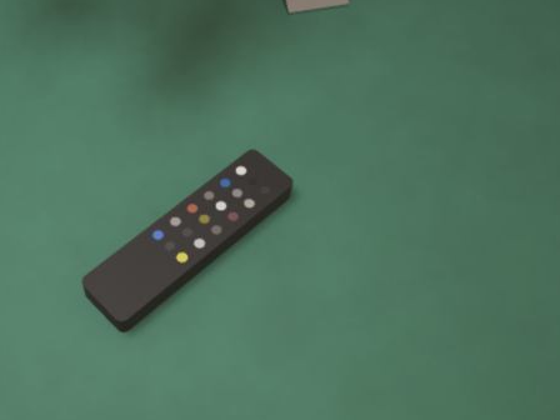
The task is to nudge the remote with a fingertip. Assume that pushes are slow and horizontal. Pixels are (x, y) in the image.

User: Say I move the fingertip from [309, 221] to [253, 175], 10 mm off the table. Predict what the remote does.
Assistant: It slides, and turns counterclockwise by about 20° (seen from above).

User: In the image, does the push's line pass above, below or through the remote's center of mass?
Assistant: Above it

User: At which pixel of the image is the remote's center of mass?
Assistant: [191, 235]

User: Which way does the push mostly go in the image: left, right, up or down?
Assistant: left
